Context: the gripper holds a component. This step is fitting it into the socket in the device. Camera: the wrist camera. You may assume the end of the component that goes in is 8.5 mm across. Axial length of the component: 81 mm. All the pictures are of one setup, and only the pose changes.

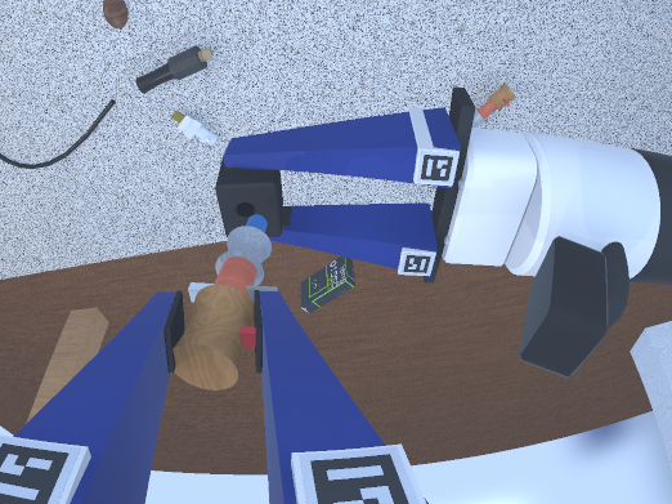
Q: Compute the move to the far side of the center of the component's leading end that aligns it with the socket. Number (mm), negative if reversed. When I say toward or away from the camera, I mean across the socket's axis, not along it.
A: 1.6
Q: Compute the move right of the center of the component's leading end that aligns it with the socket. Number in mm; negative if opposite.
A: -6.1
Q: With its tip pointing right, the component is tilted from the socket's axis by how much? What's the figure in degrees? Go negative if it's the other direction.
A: 8
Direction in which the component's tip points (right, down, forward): [0.21, -0.60, 0.78]

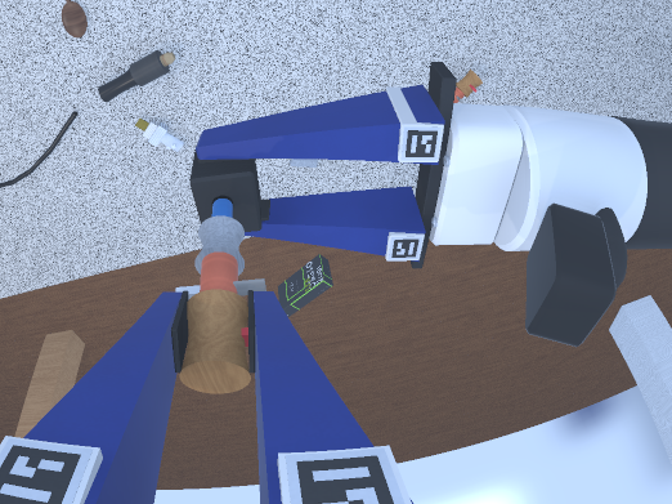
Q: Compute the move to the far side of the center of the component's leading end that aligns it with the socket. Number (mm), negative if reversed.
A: 0.0
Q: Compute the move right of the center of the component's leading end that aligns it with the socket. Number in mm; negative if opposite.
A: 0.0
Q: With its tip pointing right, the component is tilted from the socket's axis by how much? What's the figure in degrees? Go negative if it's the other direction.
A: 0
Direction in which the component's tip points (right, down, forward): [-0.02, -0.72, 0.69]

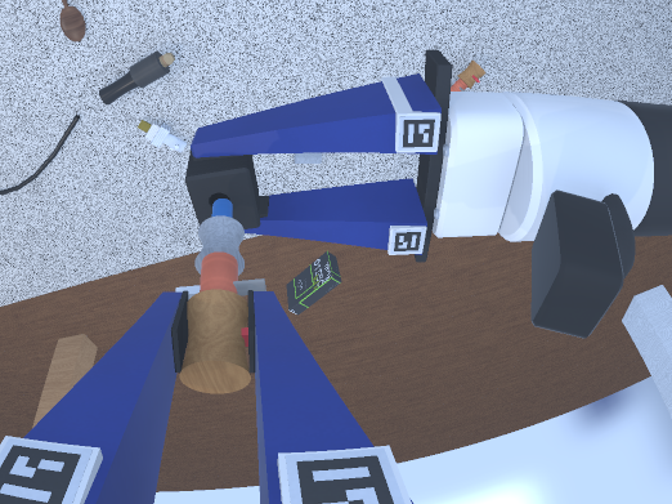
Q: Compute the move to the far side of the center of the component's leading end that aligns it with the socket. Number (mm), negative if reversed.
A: -2.0
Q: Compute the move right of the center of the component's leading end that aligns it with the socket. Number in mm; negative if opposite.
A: -1.5
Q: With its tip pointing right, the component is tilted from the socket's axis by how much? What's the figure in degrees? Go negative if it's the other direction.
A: 0
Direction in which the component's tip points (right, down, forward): [-0.02, -0.72, 0.69]

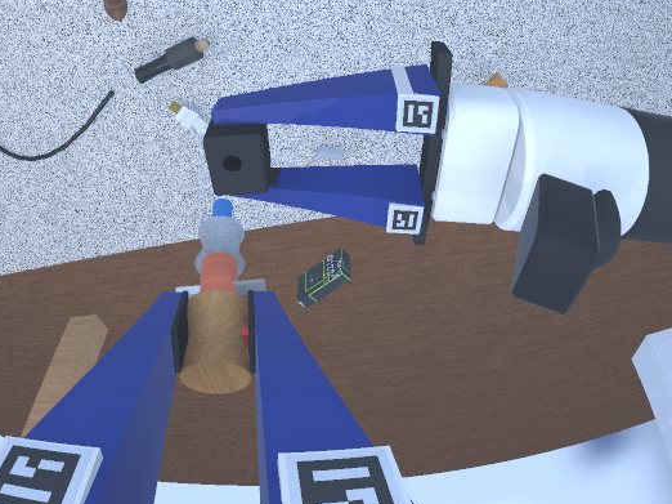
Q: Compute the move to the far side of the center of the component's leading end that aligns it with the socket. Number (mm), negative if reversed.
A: -5.8
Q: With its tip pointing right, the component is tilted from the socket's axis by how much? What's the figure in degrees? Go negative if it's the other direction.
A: -6
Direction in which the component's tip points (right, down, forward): [-0.02, -0.72, 0.69]

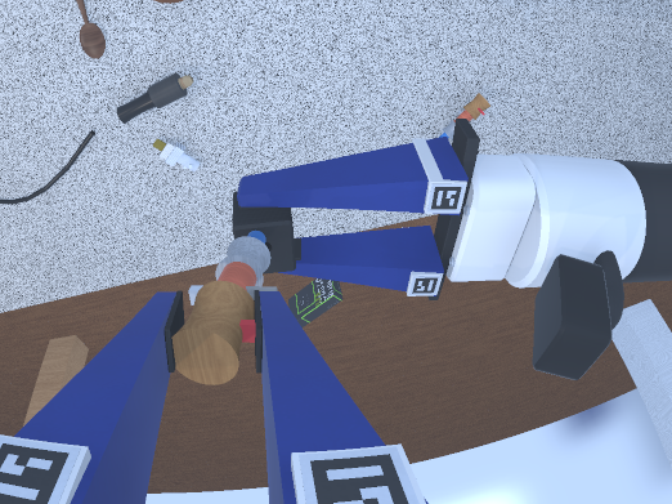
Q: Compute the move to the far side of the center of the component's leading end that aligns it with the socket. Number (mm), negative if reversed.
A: 7.7
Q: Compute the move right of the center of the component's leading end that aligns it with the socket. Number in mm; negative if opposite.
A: 2.3
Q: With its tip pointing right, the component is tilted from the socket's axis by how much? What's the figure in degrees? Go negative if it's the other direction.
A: 12
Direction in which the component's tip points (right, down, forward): [0.20, -0.47, 0.86]

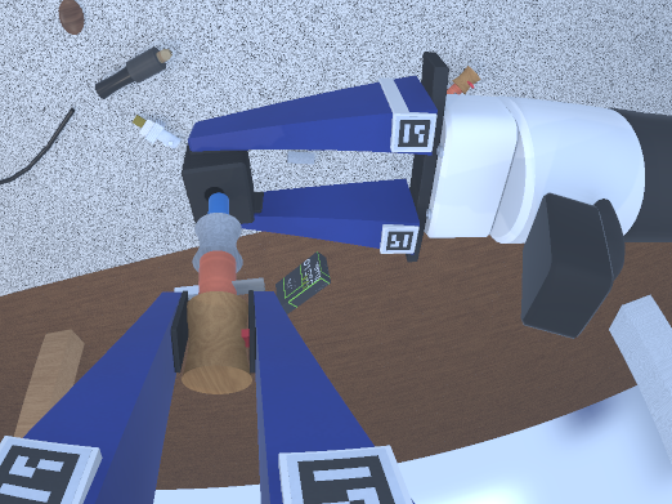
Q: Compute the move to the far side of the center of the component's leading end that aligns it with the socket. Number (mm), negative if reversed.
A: 0.0
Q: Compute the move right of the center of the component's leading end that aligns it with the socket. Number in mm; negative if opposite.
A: -1.9
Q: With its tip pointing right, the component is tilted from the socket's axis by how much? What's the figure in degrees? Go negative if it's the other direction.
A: -2
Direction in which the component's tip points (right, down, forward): [-0.04, -0.76, 0.65]

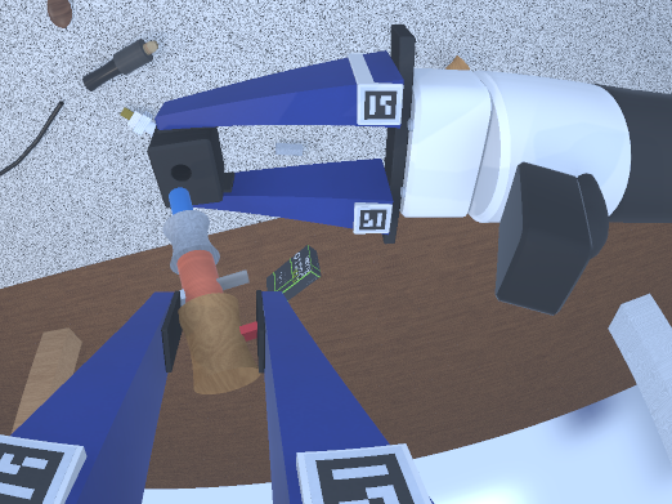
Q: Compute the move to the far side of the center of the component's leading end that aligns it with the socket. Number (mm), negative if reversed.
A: -3.7
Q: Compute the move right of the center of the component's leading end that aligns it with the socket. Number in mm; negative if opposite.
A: -0.7
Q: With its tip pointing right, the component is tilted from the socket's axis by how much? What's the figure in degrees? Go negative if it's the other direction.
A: -17
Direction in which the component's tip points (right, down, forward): [-0.28, -0.79, 0.54]

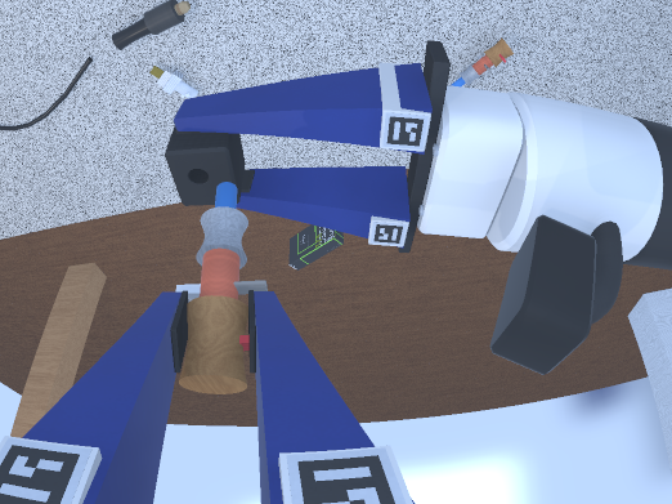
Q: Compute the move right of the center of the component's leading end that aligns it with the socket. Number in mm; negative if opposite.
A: -12.6
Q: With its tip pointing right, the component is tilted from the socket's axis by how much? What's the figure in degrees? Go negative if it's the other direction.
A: -4
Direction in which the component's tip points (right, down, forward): [0.02, -0.84, 0.55]
